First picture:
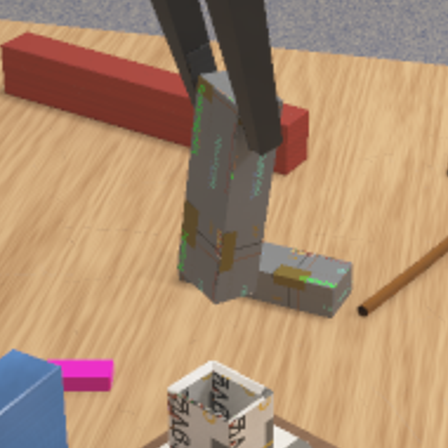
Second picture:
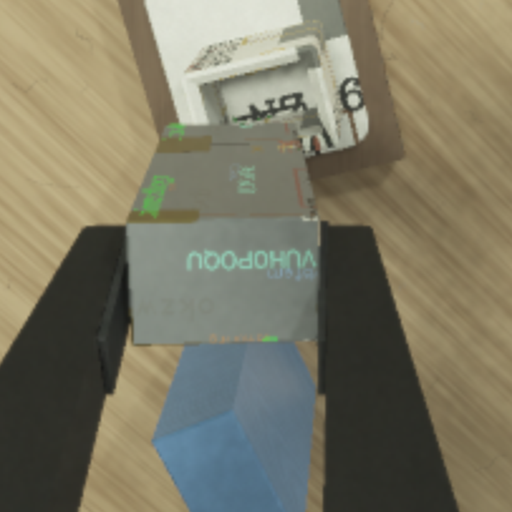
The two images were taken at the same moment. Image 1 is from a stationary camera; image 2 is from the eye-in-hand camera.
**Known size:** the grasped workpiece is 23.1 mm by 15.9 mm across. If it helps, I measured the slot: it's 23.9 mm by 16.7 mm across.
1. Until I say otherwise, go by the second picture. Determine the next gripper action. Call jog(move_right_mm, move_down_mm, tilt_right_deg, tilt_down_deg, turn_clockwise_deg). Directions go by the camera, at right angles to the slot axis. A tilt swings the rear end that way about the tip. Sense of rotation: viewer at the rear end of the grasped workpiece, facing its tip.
jog(1.5, -0.4, -5, 4, -14)
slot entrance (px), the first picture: (220, 389)
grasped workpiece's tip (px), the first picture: (216, 281)
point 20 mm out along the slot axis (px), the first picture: (220, 343)
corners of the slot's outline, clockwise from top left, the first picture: (178, 387), (212, 366), (262, 392), (229, 414)
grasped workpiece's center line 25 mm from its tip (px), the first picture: (224, 219)
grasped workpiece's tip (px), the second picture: (232, 167)
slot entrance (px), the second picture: (260, 110)
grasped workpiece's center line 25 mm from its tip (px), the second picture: (230, 196)
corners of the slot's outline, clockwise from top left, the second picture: (196, 86), (304, 60), (323, 135), (217, 159)
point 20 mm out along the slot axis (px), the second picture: (252, 132)
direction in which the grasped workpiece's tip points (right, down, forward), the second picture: [-0.08, -0.24, 0.97]
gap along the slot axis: 45 mm
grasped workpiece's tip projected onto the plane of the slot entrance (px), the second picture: (253, 112)
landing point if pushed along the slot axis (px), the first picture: (217, 388)
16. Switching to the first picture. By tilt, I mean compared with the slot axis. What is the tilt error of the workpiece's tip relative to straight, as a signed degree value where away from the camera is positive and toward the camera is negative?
+2°
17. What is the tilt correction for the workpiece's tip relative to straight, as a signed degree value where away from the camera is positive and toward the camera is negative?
-2°
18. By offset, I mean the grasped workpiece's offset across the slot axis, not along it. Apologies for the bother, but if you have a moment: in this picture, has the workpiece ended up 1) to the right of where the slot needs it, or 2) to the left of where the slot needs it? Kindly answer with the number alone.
2
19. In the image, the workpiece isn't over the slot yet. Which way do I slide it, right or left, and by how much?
Right, 1 mm
